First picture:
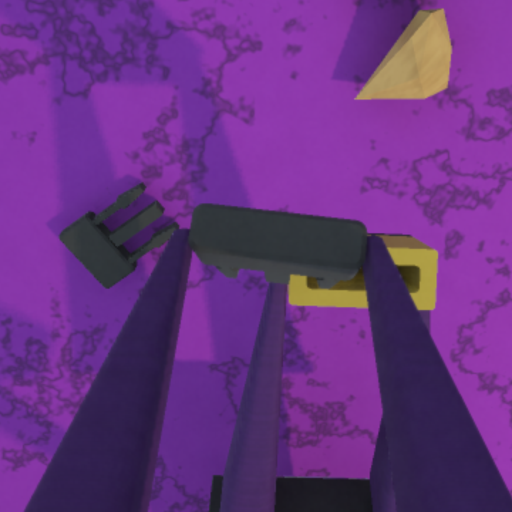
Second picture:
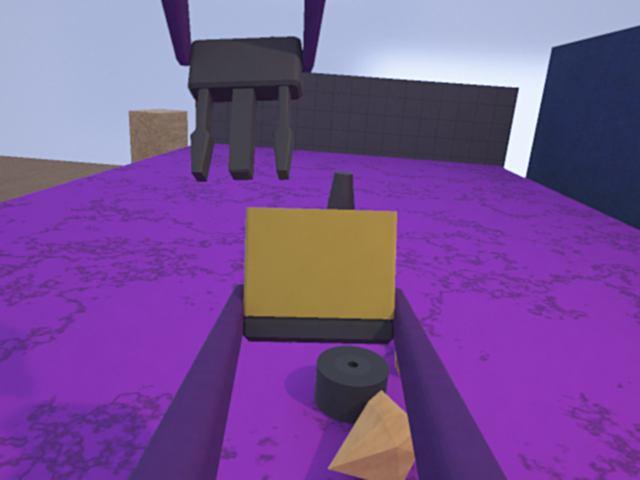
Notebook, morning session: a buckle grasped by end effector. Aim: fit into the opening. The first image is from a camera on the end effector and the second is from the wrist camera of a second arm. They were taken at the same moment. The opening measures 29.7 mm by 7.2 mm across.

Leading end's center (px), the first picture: (279, 270)
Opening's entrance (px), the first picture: (363, 277)
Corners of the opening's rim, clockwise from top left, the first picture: (307, 261), (420, 265), (419, 293), (306, 288)
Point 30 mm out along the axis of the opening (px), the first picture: (381, 303)
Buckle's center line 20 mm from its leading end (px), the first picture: (278, 256)
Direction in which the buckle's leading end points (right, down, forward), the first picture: [-0.02, 0.30, 0.95]
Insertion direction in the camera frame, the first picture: [-0.03, -0.02, 1.00]
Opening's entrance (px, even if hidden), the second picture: (321, 210)
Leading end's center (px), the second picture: (240, 176)
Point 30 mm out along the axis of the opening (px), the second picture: (324, 99)
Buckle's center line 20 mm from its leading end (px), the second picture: (244, 112)
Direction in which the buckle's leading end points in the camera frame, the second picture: [0.00, 0.95, -0.31]
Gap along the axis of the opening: 9.0 mm
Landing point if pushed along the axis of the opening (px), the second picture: (240, 209)
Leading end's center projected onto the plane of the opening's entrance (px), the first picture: (279, 264)

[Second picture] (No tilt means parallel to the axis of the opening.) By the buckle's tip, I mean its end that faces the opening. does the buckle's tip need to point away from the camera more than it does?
yes

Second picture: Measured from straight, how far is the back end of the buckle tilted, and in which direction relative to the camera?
19°, away from the camera

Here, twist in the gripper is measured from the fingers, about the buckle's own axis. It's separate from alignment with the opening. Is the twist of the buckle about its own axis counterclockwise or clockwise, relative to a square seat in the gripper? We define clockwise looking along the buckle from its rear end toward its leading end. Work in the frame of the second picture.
Clockwise

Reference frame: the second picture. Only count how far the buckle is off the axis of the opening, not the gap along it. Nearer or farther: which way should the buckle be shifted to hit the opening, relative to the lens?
Nearer

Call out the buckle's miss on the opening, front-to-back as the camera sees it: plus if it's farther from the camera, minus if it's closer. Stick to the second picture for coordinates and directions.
+3.9 mm

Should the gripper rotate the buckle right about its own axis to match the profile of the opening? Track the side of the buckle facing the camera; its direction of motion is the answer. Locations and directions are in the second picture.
Yes

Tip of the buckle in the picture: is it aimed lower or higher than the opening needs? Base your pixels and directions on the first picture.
lower

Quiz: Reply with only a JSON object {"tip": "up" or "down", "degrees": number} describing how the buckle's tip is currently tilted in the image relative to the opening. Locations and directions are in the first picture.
{"tip": "down", "degrees": 19}
